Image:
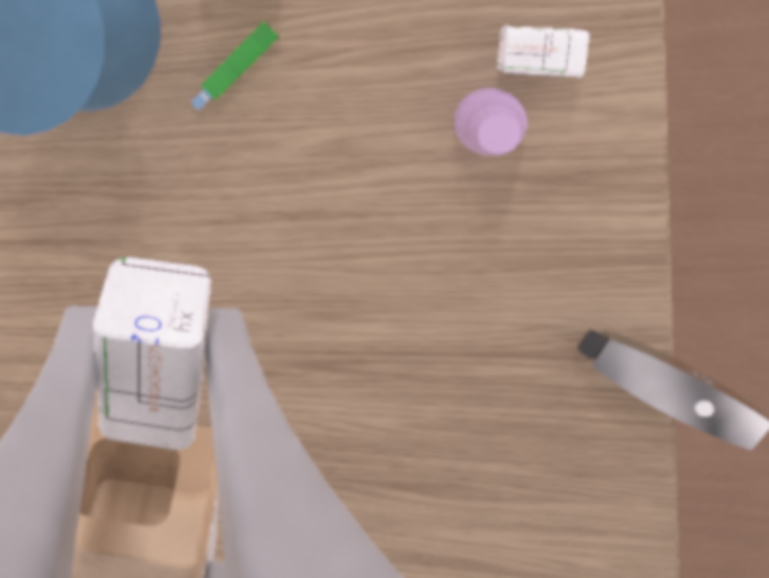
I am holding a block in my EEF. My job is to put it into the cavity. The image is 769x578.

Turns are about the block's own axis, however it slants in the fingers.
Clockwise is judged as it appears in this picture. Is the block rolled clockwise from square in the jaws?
Yes

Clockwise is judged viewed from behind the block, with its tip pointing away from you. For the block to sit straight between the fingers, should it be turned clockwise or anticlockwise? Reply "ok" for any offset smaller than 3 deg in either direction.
Anticlockwise
